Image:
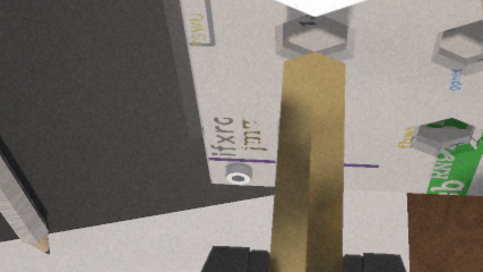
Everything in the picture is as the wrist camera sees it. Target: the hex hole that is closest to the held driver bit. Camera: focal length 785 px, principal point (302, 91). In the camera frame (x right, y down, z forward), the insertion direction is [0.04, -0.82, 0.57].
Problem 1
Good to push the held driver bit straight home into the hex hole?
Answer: Yes. It's lined up and straight, so guide it straight in.
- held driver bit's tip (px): (314, 69)
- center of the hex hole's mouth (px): (314, 42)
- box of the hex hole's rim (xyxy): [282, 19, 347, 63]
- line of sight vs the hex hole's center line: 52°
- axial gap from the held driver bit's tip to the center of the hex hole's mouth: 4.6 mm
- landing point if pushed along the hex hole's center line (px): (315, 43)
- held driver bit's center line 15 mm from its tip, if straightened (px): (310, 166)
